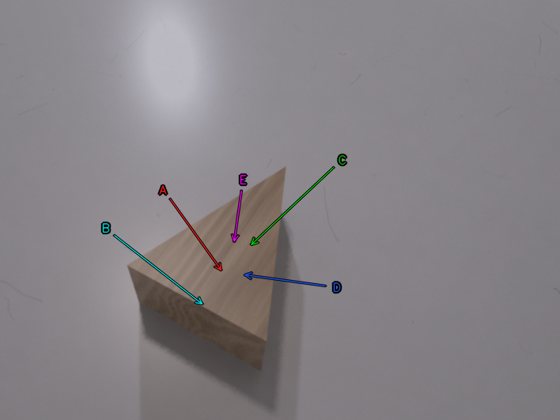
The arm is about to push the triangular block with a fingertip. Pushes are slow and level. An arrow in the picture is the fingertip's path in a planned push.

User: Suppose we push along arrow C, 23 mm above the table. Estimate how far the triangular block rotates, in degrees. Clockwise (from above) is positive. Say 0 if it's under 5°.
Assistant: -17
